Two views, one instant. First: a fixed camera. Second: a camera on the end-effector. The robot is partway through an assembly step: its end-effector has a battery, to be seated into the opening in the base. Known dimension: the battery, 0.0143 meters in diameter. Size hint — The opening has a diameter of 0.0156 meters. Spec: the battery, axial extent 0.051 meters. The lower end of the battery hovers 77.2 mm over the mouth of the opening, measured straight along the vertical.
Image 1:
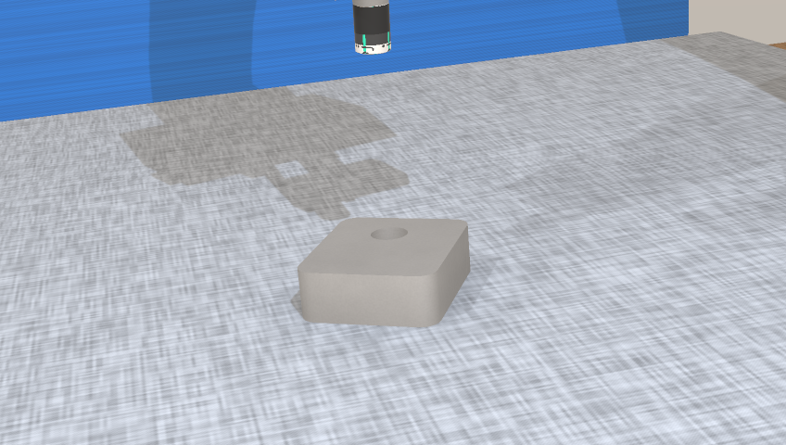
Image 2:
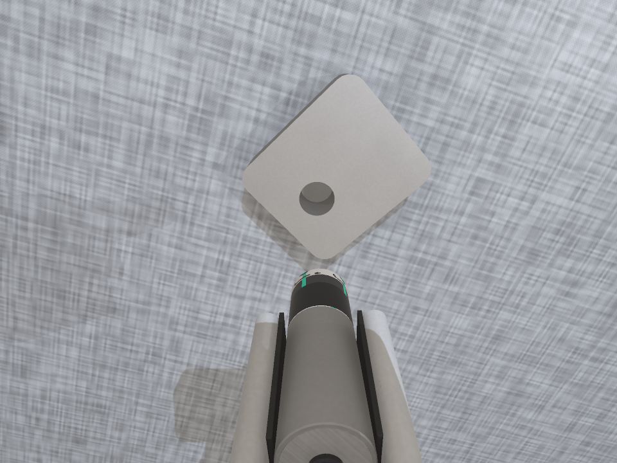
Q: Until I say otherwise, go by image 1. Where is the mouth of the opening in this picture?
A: (389, 233)
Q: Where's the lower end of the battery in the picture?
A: (373, 50)
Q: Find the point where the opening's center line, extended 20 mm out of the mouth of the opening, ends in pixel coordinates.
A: (385, 187)
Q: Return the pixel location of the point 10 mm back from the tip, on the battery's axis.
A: (372, 25)
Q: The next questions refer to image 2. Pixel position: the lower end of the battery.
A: (319, 293)
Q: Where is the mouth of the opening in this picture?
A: (316, 199)
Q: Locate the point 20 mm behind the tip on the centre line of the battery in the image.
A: (321, 338)
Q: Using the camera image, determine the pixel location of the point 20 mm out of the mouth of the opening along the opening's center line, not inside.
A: (317, 214)
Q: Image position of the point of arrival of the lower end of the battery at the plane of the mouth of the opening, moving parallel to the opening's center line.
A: (316, 200)
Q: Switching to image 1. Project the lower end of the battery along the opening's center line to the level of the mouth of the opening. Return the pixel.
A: (388, 233)
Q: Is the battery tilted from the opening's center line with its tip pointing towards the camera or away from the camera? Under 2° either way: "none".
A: Away
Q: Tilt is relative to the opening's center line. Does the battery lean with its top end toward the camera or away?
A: toward
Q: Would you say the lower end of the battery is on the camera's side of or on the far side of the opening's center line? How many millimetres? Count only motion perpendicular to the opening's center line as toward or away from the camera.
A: 0.4 mm to the far side
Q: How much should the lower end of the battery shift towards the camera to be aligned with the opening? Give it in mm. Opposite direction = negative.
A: 0.4
